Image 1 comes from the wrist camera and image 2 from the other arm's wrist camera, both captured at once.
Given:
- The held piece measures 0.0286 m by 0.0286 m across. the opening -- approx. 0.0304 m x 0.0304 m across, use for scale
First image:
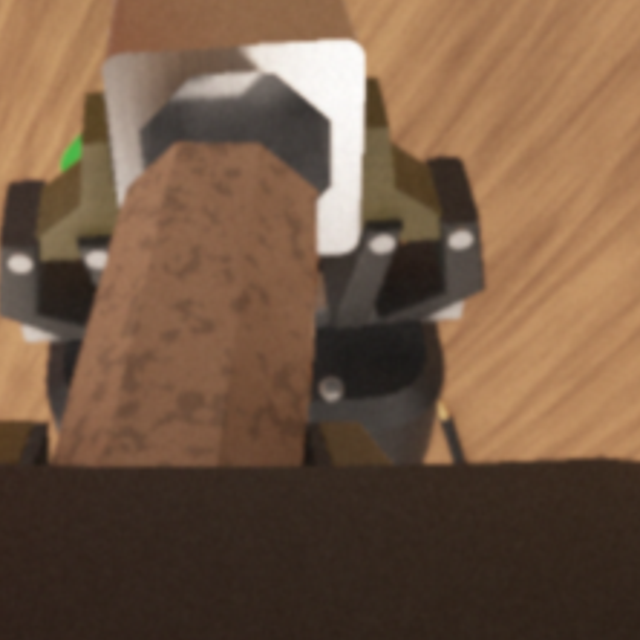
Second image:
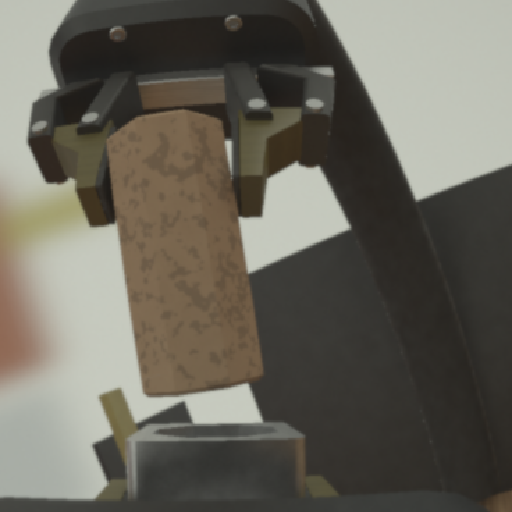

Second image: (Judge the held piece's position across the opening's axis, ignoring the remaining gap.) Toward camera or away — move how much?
3 mm away from the camera.
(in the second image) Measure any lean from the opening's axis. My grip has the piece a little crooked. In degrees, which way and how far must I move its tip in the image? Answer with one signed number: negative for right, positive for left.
8°
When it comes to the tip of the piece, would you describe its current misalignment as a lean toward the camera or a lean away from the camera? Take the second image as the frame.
Away
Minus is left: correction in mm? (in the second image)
3 mm
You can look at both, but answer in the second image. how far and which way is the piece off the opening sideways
3 mm left
